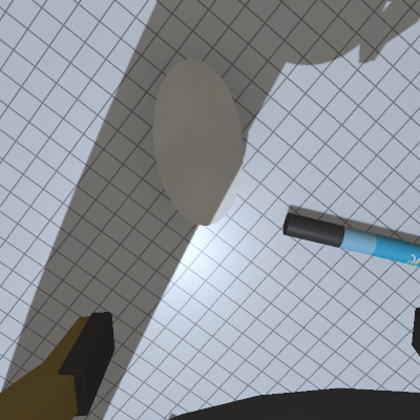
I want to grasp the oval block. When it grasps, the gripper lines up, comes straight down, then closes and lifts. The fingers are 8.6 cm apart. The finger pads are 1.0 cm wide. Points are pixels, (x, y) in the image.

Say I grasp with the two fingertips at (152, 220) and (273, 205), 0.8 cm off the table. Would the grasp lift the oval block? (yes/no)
no
